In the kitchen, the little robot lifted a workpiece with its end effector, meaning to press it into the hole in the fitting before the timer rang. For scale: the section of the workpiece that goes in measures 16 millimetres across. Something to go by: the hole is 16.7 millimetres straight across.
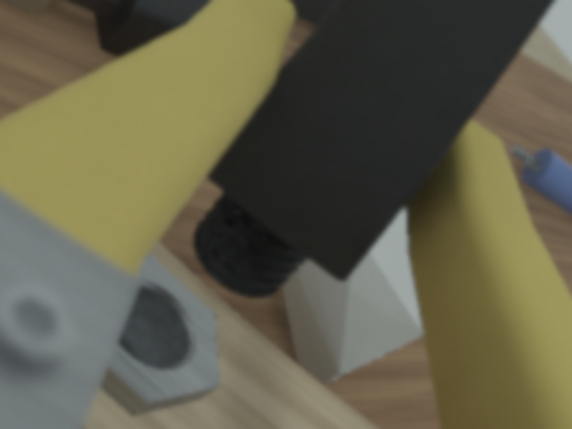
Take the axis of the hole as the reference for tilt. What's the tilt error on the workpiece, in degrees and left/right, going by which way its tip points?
5° right
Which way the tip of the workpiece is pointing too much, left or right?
It points too much to the right.
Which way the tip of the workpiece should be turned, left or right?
It should be turned to the left.
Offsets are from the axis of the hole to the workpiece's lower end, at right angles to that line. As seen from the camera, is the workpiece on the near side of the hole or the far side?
near
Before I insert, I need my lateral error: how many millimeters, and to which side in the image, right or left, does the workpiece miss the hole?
1.7 mm, right
